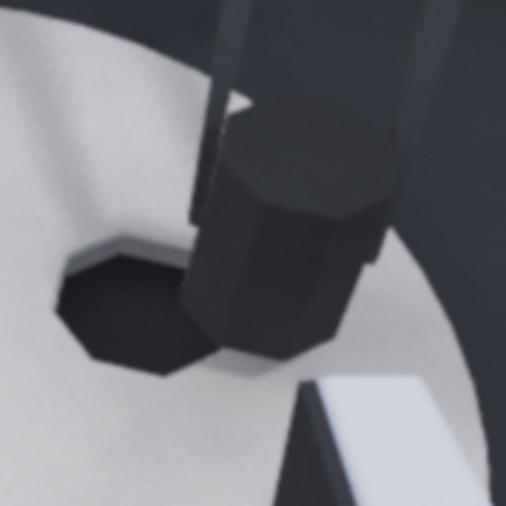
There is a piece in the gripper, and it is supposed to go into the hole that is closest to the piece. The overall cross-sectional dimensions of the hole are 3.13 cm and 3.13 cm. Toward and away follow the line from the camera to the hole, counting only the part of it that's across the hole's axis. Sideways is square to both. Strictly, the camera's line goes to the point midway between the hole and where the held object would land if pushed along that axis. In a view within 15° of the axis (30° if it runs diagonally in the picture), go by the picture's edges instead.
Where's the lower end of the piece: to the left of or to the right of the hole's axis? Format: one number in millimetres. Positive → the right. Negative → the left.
20

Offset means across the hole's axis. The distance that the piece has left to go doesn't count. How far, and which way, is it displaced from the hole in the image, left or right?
20 mm right

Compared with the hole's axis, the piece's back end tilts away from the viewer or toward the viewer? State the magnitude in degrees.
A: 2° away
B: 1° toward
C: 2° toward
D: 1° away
A

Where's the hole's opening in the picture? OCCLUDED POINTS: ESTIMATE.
(143, 301)

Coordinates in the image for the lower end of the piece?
(260, 297)

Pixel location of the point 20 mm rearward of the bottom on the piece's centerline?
(286, 219)

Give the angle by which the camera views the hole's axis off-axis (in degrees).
40°

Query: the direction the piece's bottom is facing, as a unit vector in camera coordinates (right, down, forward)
[-0.02, 0.67, 0.74]

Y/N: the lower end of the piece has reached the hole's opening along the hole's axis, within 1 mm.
no

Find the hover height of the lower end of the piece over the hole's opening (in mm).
7 mm

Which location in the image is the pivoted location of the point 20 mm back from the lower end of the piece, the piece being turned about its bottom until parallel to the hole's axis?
(285, 223)

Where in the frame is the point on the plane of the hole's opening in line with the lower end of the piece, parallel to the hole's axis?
(252, 321)

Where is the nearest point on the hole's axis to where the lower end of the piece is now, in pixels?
(149, 277)
